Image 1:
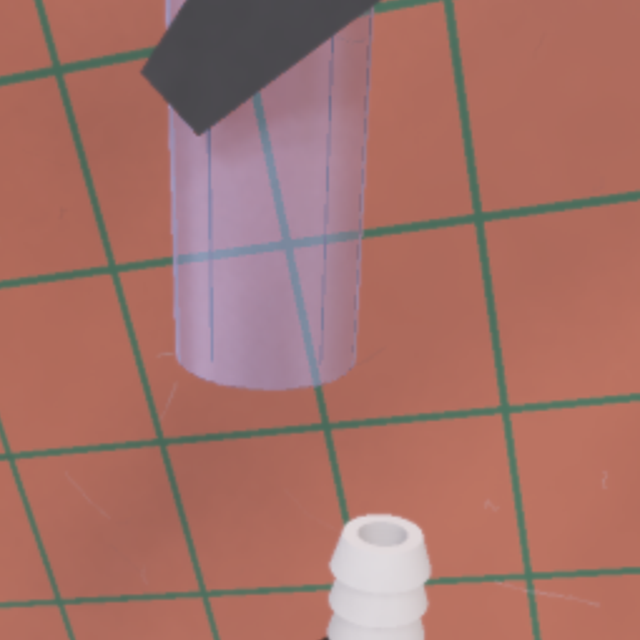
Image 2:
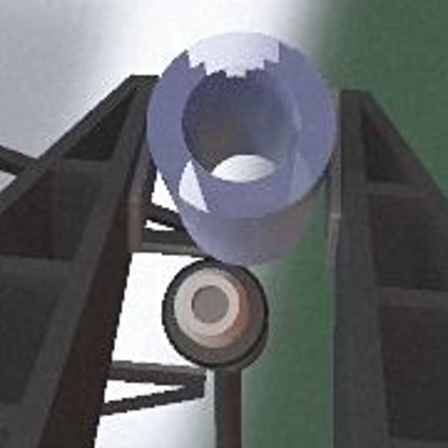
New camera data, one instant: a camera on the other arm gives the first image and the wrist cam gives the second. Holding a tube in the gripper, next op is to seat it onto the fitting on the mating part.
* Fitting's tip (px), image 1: (382, 533)
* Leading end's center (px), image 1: (266, 358)
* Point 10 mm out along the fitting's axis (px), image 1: (390, 423)
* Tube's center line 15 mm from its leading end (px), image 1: (268, 166)
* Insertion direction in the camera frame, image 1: [-0.06, 0.86, 0.51]
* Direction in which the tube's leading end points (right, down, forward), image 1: [-0.06, 0.86, 0.51]
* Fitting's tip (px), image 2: (209, 304)
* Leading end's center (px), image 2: (246, 196)
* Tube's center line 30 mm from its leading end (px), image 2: (242, 140)
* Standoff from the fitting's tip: 13 mm
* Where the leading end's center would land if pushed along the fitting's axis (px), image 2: (248, 214)
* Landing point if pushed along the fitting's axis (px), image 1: (265, 503)
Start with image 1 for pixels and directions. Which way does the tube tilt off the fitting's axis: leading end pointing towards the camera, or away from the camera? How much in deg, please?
0 deg
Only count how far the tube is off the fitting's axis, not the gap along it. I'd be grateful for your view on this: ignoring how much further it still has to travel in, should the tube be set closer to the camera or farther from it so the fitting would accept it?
closer
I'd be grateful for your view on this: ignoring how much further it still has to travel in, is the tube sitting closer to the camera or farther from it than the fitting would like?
farther
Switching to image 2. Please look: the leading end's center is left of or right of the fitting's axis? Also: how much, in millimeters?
Right, 4 mm
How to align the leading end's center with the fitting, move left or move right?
Left
